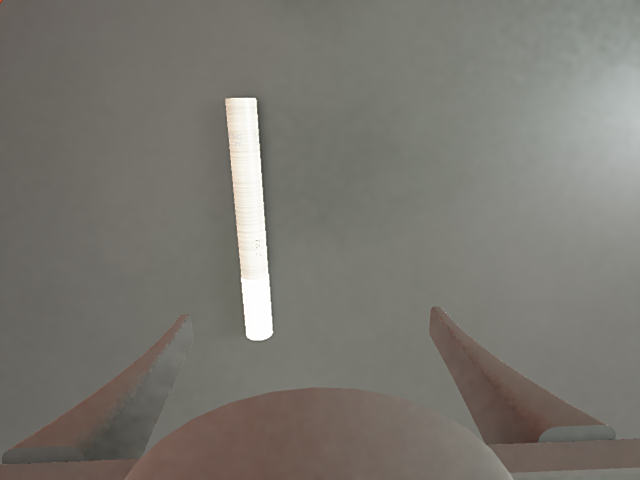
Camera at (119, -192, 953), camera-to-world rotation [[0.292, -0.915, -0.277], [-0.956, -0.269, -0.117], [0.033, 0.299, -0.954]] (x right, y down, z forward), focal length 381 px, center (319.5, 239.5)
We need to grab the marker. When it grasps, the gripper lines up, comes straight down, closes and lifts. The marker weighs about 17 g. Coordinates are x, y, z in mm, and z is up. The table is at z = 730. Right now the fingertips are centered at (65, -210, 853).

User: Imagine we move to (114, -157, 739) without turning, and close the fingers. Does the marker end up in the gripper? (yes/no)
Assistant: yes

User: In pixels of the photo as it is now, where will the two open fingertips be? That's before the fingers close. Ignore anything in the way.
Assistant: (173, 111) and (306, 109)

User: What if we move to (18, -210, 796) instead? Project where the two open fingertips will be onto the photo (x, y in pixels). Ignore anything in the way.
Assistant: (207, 348) and (356, 343)

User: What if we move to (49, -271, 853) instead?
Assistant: (373, 415) and (586, 407)

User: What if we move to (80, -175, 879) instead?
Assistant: (5, 290) and (345, 280)
